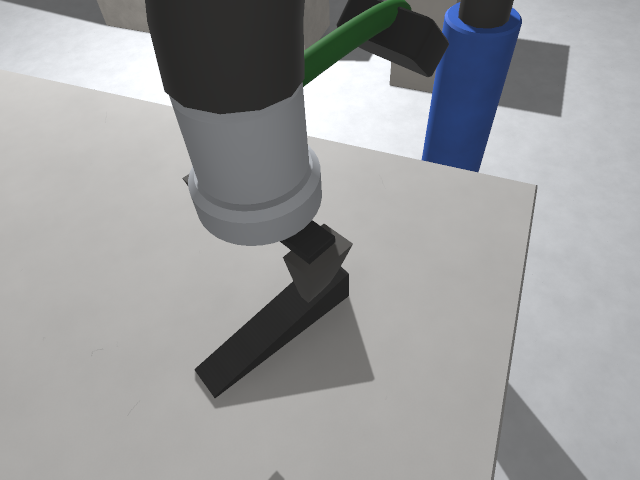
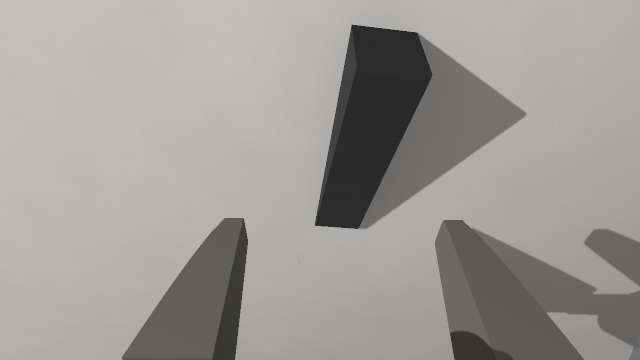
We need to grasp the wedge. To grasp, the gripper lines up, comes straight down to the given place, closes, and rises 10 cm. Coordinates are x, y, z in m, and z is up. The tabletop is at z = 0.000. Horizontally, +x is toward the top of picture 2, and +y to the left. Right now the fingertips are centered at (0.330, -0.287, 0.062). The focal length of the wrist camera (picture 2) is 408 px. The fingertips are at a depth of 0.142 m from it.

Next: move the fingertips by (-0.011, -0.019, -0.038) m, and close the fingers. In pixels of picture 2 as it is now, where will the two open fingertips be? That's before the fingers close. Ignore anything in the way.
(305, 174) and (460, 176)

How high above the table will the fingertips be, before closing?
0.024 m

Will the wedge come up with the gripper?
No
